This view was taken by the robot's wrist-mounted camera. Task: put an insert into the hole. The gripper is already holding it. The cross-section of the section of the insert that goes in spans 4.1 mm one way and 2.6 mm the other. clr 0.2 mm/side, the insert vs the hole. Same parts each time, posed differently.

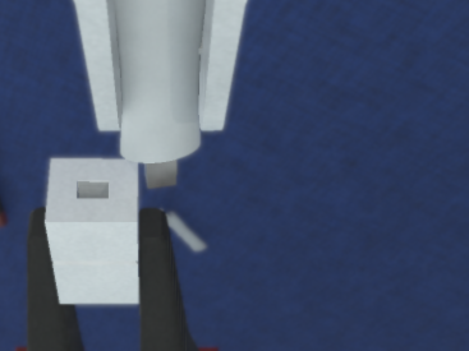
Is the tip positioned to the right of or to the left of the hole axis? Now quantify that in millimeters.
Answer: 10 mm right
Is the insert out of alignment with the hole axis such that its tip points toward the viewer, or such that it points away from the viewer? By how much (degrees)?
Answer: 9° away
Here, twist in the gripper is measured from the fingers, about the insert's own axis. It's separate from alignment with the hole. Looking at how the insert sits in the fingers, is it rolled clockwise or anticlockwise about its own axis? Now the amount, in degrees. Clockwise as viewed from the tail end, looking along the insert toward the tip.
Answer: 9° anticlockwise
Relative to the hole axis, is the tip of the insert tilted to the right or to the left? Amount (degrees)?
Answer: 1° right
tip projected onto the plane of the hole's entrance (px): (160, 181)
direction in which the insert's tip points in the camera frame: [0.00, 0.41, 0.91]

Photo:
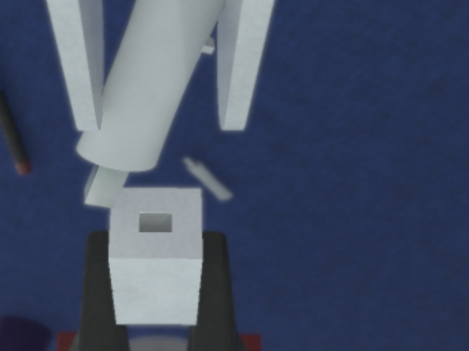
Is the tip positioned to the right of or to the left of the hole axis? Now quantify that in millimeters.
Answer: 8 mm left
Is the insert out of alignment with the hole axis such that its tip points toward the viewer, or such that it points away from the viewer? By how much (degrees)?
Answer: 8° toward
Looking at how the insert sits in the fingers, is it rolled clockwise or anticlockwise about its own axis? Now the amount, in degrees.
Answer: 3° anticlockwise
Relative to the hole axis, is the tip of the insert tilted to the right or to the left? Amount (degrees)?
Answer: 19° left
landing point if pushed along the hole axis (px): (99, 205)
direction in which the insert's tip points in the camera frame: [-0.31, 0.58, 0.75]

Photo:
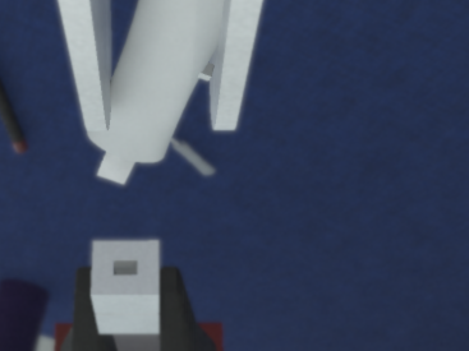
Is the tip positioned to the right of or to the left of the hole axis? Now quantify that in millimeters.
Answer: 0 mm
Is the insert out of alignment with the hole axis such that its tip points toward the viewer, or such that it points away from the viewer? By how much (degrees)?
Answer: 4° away
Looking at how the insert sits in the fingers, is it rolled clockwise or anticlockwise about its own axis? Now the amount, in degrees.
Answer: 14° clockwise
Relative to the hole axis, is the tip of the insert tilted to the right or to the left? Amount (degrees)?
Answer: 14° left
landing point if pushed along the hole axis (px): (124, 282)
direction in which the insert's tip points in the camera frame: [-0.25, 0.36, 0.90]

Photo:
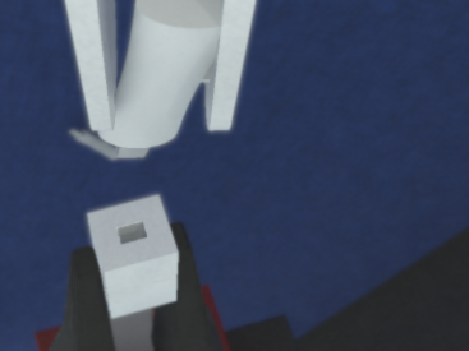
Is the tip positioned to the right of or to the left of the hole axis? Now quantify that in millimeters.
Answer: 1 mm right
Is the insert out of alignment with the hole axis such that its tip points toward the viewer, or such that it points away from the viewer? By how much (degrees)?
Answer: 15° away
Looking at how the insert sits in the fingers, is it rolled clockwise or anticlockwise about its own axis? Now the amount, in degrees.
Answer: 4° anticlockwise
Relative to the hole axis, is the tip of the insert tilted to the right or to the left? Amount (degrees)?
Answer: 8° left
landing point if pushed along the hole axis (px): (134, 217)
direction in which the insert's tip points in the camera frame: [-0.16, 0.17, 0.97]
